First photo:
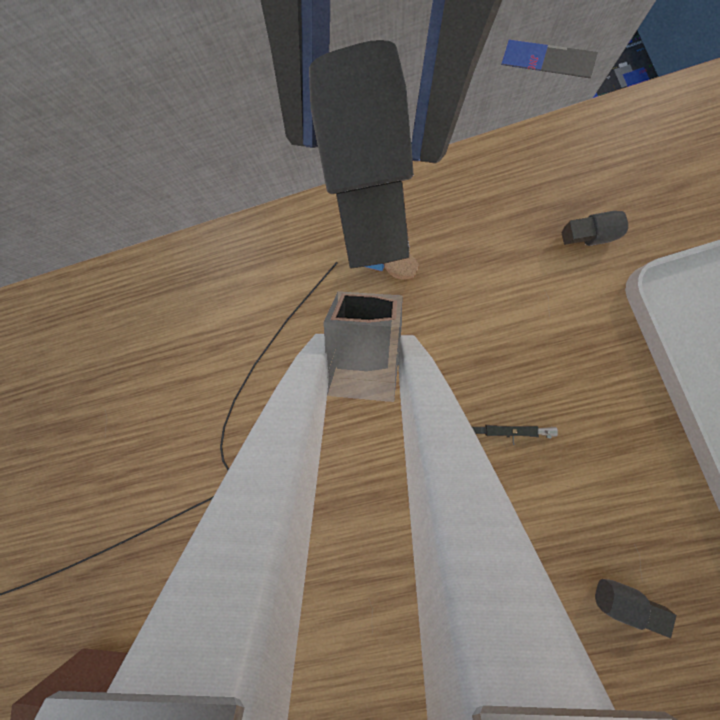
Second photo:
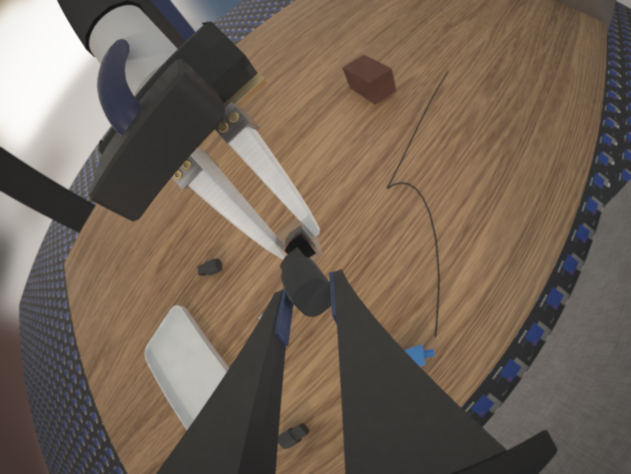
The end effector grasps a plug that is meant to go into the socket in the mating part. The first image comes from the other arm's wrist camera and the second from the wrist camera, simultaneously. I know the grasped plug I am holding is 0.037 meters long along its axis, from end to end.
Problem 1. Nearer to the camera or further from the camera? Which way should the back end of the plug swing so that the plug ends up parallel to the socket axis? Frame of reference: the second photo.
Further

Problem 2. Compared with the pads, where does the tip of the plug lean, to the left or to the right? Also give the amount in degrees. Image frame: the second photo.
17° left

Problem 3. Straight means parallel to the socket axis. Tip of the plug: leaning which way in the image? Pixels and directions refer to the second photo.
Left

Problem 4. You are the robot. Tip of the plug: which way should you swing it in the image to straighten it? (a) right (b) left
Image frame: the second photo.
a

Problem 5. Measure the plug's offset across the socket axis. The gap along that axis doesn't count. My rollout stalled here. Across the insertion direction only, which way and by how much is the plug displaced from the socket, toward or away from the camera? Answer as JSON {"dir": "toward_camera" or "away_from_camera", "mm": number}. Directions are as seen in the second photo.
{"dir": "away_from_camera", "mm": 2}

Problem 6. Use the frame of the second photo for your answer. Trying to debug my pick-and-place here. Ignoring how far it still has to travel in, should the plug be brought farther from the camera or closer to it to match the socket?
Closer

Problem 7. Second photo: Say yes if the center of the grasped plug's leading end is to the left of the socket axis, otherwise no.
Yes

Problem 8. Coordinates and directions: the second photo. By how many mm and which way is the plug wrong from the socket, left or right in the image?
3 mm left
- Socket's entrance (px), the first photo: (366, 307)
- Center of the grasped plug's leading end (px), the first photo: (381, 258)
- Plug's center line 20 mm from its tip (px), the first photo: (368, 164)
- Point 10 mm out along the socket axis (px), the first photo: (367, 270)
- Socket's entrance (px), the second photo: (299, 250)
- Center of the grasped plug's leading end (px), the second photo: (294, 264)
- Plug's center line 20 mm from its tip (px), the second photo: (304, 280)
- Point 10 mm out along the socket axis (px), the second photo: (299, 257)
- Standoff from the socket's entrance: 13 mm
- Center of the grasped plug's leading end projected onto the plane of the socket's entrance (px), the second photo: (294, 253)
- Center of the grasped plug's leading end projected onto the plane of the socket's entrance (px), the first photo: (378, 308)
